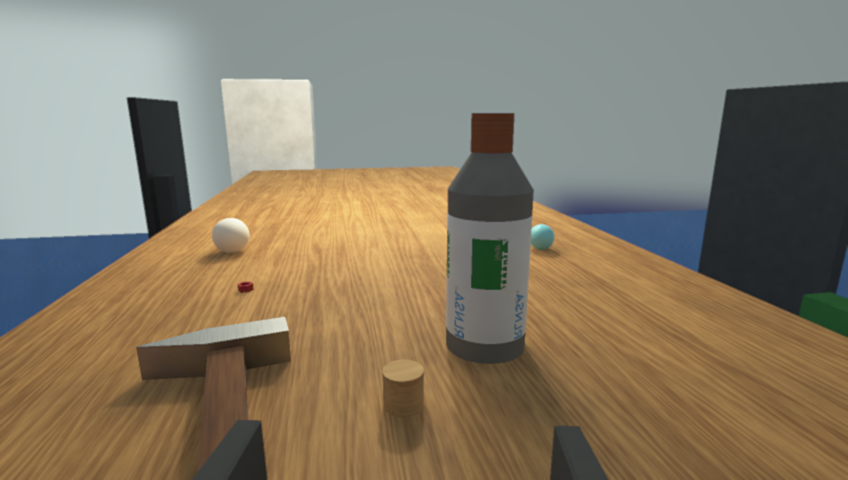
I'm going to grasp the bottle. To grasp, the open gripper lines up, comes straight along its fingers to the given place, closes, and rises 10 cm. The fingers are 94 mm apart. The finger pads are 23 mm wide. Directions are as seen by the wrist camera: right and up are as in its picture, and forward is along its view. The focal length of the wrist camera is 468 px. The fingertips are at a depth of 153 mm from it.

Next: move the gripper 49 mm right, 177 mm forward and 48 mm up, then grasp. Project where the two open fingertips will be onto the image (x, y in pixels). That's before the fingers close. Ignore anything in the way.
(419, 270) and (553, 271)

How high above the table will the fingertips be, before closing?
58 mm

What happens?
It's held firmly, and lifts cleanly.

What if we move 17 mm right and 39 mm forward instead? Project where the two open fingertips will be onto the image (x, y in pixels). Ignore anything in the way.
(336, 408) and (566, 412)

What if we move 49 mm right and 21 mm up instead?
(414, 386) and (703, 391)

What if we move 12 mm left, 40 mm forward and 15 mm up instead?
(269, 370) and (496, 374)
